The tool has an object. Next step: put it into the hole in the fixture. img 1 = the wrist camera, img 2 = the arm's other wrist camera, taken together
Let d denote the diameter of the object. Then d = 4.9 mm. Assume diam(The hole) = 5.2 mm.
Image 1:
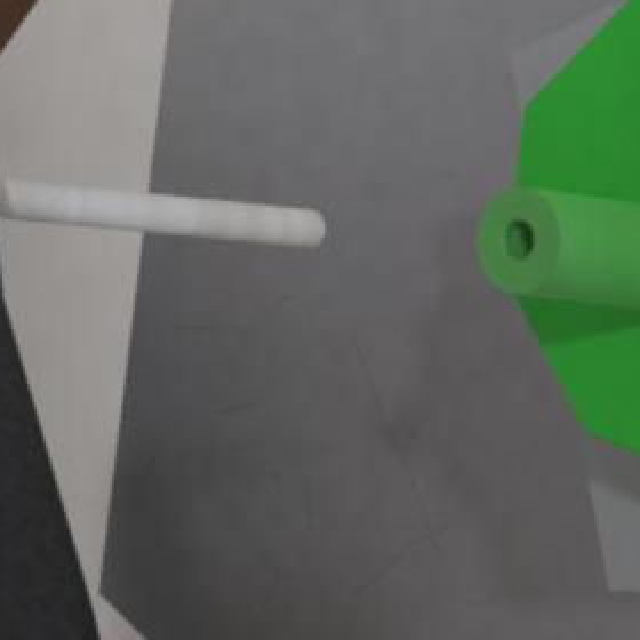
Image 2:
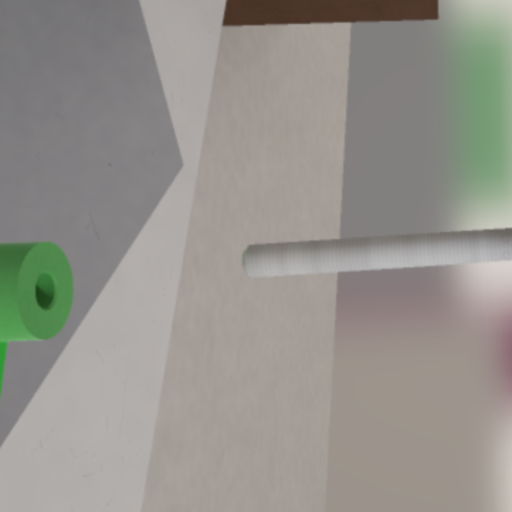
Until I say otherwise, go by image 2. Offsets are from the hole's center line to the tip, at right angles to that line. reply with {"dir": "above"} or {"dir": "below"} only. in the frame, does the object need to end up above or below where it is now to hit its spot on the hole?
{"dir": "below"}

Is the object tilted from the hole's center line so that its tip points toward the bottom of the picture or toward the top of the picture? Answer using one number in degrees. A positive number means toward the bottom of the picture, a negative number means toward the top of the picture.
1
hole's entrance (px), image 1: (516, 239)
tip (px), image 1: (317, 229)
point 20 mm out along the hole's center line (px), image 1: (387, 221)
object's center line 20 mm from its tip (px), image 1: (179, 215)
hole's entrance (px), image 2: (47, 290)
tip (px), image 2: (244, 261)
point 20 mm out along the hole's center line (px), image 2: (184, 284)
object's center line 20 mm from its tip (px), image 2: (379, 252)
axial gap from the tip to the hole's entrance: 28.7 mm
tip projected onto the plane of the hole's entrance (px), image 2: (48, 269)
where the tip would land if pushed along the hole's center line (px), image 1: (503, 254)

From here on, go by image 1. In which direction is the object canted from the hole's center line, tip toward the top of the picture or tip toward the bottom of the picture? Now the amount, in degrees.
2° up

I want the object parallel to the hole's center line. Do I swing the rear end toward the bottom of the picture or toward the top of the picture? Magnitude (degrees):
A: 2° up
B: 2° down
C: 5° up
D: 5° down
A
